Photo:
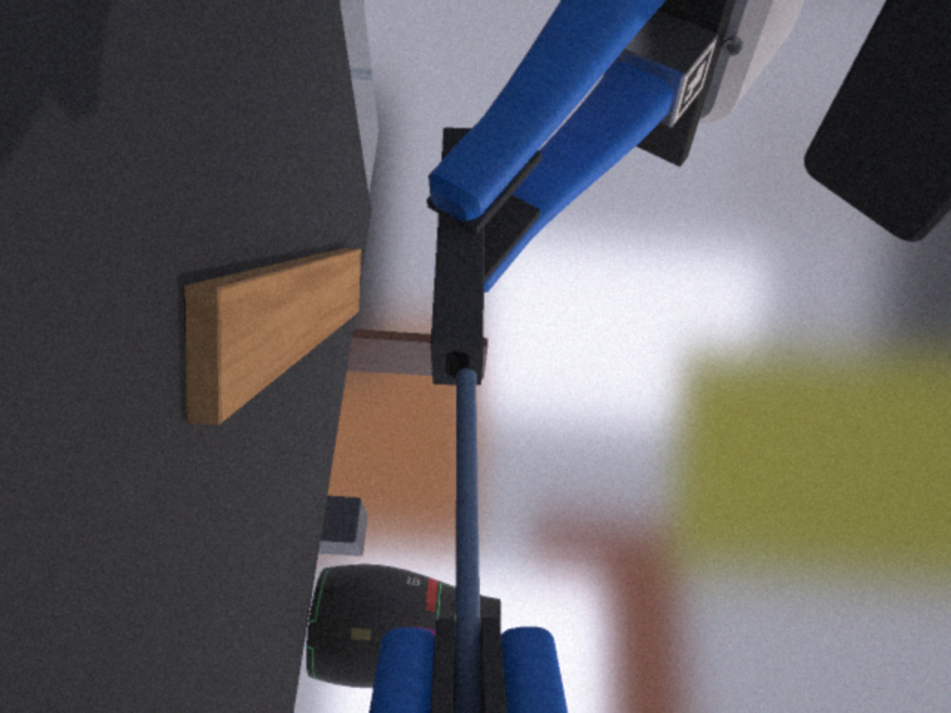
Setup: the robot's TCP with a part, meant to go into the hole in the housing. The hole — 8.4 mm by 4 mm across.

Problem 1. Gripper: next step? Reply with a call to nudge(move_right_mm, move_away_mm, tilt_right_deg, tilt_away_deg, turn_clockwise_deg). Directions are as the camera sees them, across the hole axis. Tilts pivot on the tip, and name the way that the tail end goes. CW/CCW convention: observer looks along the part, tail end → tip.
nudge(-1.6, 7.2, -1, 4, 1)

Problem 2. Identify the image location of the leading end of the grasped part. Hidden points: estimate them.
(466, 382)

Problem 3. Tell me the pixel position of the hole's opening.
(457, 365)

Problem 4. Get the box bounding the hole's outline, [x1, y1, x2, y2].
[445, 352, 469, 378]

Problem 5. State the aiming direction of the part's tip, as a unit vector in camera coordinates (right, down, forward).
[-0.01, -0.80, 0.60]

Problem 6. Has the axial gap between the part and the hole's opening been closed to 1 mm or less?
no

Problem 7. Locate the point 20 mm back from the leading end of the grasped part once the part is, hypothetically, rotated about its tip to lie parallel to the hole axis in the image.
(463, 507)

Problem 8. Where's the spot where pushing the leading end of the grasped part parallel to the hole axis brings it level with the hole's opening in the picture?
(467, 342)

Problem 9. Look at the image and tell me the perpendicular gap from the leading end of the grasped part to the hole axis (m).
0.0074
